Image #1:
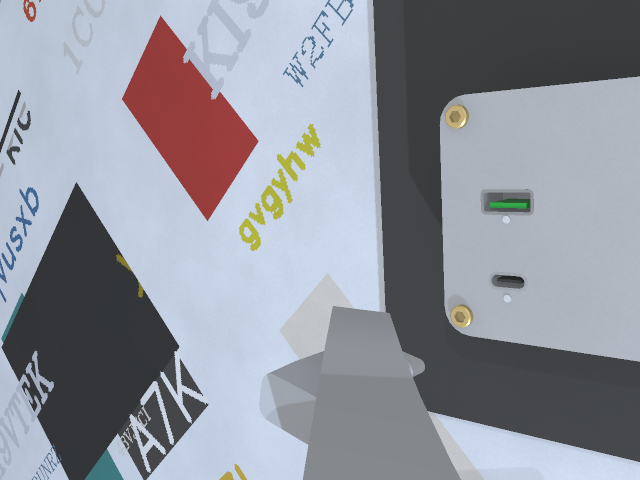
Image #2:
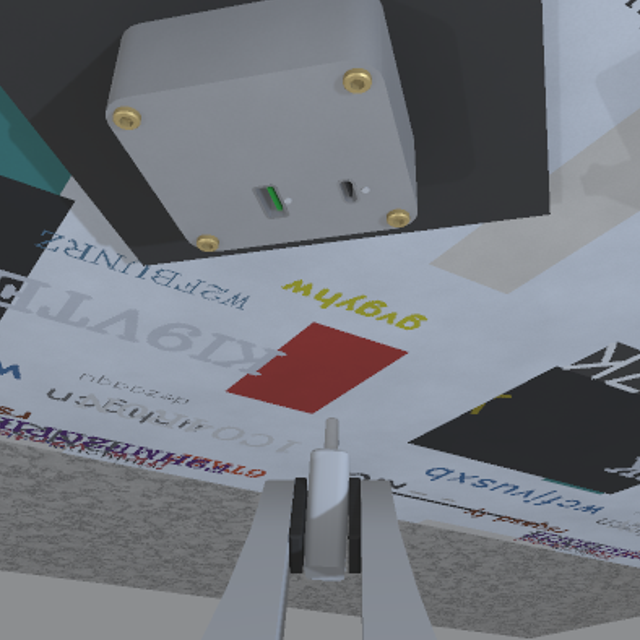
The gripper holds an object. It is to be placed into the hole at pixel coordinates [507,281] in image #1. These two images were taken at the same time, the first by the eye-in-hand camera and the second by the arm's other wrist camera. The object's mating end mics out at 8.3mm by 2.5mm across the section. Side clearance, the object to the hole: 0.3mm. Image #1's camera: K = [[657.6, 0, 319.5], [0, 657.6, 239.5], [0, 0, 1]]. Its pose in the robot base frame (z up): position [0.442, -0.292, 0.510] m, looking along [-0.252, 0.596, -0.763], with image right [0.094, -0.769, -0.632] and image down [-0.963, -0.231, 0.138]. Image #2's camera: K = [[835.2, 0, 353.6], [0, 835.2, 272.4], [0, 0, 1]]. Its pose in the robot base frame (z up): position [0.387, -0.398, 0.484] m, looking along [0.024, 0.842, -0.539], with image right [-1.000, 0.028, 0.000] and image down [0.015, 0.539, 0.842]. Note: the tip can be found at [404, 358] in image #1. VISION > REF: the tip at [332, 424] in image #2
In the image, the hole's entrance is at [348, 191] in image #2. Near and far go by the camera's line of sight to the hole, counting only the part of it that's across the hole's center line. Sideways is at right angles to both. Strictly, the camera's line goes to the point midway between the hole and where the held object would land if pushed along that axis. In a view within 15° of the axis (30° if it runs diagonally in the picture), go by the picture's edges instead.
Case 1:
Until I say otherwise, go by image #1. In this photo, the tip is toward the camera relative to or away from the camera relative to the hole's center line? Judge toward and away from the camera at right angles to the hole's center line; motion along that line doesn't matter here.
Toward

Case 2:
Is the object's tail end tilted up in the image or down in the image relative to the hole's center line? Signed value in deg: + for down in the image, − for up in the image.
-2

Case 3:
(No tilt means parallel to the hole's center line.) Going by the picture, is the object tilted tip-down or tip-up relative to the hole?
tip-down

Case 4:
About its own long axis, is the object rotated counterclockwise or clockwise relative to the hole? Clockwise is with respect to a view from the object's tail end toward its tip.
Clockwise

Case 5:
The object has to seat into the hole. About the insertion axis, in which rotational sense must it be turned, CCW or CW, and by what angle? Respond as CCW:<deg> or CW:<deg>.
CCW:12
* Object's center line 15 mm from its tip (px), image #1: [350, 382]
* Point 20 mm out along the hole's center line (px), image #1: [472, 297]
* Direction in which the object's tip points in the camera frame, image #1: [0.64, -0.10, 0.76]
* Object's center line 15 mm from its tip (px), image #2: [328, 499]
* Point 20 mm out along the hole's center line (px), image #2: [348, 257]
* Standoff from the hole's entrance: 67 mm
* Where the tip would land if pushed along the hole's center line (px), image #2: [336, 164]
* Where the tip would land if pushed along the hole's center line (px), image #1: [550, 283]
